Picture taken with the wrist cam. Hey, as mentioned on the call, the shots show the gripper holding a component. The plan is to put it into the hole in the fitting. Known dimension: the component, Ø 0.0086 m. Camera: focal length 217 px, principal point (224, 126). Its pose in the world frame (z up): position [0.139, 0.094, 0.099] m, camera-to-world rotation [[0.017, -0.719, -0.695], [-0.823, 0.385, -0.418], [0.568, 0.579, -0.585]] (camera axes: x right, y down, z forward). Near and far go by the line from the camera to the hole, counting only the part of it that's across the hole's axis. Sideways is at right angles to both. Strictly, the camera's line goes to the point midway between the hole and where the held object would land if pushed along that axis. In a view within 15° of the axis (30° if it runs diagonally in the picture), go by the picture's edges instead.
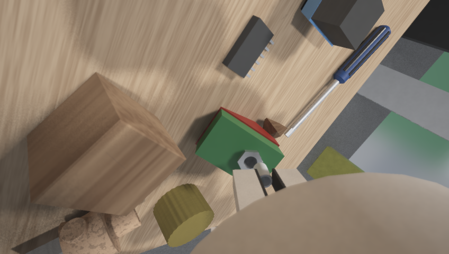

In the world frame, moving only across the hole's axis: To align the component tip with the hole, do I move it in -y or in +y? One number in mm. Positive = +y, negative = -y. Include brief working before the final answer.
Move right ≈ -4.4 mm, along [0.31, -0.87, 0.38]
Move away from the camera ≈ -1.7 mm, along [-0.84, -0.07, 0.53]
y: -4.4 × -0.87 + -1.7 × -0.07 = 3.9 mm
Final answer: 3.9
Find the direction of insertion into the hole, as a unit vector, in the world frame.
[-0.44, -0.48, -0.76]
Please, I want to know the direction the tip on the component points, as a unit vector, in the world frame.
[-0.47, -0.49, -0.73]
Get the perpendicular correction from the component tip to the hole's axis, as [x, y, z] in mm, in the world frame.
[0.1, 4.0, -2.6]
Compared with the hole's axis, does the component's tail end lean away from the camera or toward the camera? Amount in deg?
2° toward
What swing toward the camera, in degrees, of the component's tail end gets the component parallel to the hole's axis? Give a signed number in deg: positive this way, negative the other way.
-2
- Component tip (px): (260, 168)
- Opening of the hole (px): (250, 162)
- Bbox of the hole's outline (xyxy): [243, 156, 257, 168]
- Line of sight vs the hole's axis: 29°
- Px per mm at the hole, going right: 1.5
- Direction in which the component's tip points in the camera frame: [-0.02, -0.27, 0.96]
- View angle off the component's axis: 29°
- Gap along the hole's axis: 8.3 mm
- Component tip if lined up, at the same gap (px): (252, 168)
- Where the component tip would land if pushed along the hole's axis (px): (257, 162)
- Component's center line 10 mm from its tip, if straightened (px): (263, 177)
